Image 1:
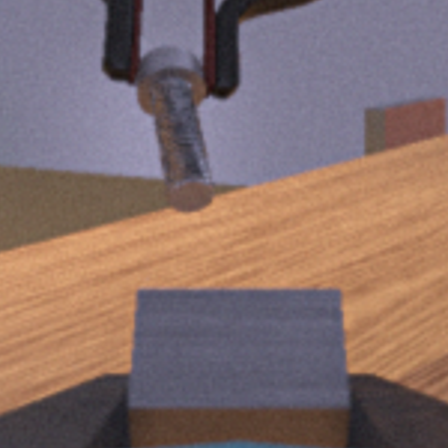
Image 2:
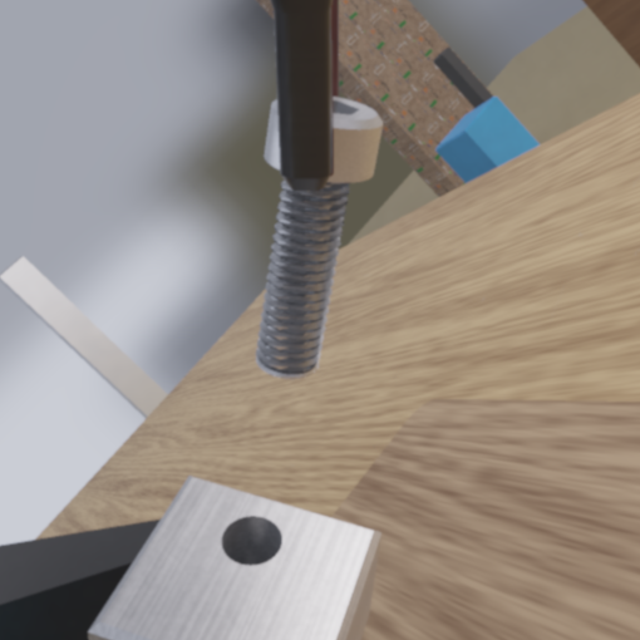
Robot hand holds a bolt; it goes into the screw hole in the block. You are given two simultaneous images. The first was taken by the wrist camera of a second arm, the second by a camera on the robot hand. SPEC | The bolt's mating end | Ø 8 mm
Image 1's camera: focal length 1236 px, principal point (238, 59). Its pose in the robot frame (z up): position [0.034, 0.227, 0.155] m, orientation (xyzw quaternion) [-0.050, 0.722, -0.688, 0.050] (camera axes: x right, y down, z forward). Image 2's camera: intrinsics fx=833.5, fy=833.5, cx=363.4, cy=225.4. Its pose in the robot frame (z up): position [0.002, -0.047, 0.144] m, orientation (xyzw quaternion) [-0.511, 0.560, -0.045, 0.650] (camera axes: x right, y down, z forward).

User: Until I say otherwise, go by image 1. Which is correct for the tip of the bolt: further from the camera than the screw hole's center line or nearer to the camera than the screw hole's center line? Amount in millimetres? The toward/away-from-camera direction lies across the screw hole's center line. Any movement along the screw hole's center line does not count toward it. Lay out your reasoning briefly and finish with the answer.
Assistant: Image 1: tip at (191, 197), screw hole at (202, 343)
Image 2: tip at (286, 363), screw hole at (252, 540)
Let g be the gap along the axis, d the offset away from image 1's camera, and s the offset to the right in image 1
s ≈ -2.4 mm
In image 1 it looks 22.9 mm out along the axis: 0.82 g - 0.58 d = 22.9
In image 2 it looks 3.3 mm across the axis (right is positive): 0.95 d - 0.31 s = 3.3
Solving: g = 29.8 mm, d = 2.7 mm
Final answer: 2.7 mm further
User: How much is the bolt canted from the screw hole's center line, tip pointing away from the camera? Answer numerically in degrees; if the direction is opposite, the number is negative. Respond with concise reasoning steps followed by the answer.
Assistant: Tip at (191, 197)
30 mm back along its center line: (168, 78)
If it were straight, that would be at (196, 72)
The difference has a component of 5.3 px further from the camera
At about 4.08 px/mm, that's 5.3 / 4.08 = 1.3 mm
Its rear end leans asin(1.3 / 30) = 2° that way, so its tip points nearer to the camera
Final answer: -2
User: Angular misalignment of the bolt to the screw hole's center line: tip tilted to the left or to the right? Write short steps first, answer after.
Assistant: Tip at (191, 197)
30 mm back along its center line: (168, 78)
If it were straight, that would be at (196, 72)
The difference has a component of 27.2 px to the left
At about 5.55 px/mm, that's 27.2 / 5.55 = 4.9 mm
Its rear end leans asin(4.9 / 30) = 9° that way, so its tip points to the right
Final answer: Right
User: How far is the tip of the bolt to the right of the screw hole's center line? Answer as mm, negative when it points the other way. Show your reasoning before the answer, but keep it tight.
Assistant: Tip at (191, 197), screw hole at (202, 343)
Gap along the axis ≈ 30.0 mm
Pushed straight in, it lands at (185, 353)
Its miss has a component of 16.5 px to the left
Scale that way ≈ 6.98 px/mm
Offset = 16.5 / 6.98 = 2.4 mm
Final answer: -2.4
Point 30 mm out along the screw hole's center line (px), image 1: (206, 186)
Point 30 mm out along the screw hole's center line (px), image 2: (259, 370)
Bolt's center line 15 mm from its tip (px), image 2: (304, 252)
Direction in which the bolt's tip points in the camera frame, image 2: [-0.17, 0.92, 0.34]
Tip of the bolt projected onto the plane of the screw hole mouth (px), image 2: (275, 531)
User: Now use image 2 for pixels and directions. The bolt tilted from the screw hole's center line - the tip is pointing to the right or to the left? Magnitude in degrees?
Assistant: 5° left
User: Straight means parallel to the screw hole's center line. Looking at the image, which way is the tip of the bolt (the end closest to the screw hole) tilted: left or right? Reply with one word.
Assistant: left
